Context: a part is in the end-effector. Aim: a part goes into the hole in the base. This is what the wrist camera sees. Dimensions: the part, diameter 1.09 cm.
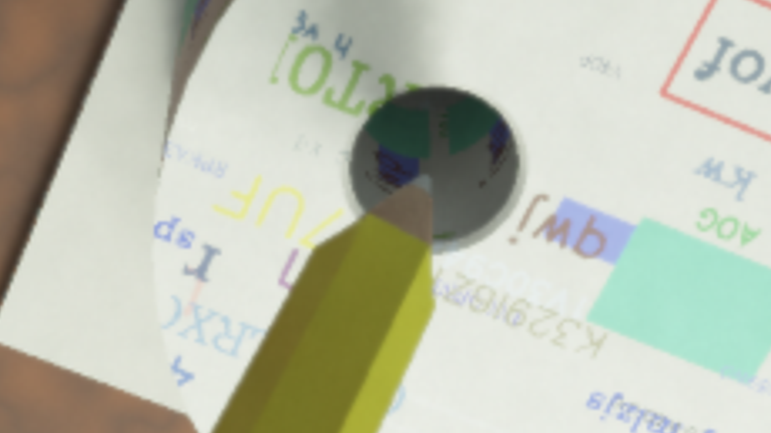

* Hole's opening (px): (434, 169)
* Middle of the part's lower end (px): (424, 180)
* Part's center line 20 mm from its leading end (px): (372, 281)
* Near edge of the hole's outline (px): (430, 89)
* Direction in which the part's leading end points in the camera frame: [0.30, -0.58, 0.76]
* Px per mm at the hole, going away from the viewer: 11.0
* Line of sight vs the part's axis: 26°
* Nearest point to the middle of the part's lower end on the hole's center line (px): (434, 171)
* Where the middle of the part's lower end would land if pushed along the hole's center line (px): (424, 178)
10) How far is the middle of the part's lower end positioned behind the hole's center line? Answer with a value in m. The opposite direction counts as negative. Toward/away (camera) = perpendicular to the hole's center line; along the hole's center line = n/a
0.001
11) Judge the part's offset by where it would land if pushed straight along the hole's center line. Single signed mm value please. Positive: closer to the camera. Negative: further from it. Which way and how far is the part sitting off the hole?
-1
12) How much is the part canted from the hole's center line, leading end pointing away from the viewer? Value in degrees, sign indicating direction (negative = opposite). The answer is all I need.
2
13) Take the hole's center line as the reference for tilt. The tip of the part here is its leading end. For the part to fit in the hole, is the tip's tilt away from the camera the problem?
Yes
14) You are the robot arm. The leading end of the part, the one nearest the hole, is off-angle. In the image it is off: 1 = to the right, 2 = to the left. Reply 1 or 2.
1
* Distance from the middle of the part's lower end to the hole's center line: 0.001 m
